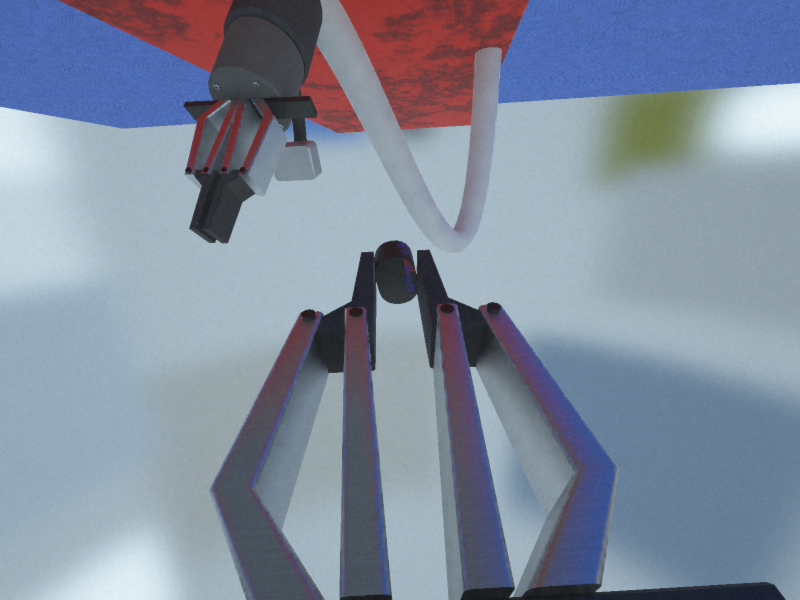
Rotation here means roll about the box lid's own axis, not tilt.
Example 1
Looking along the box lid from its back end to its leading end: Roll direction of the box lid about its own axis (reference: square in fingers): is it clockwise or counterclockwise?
Counterclockwise
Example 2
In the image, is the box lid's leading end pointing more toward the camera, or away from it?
Away
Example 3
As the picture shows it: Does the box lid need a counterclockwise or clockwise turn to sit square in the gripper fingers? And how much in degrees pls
12° clockwise
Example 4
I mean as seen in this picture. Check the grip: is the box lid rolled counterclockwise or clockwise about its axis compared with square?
Counterclockwise
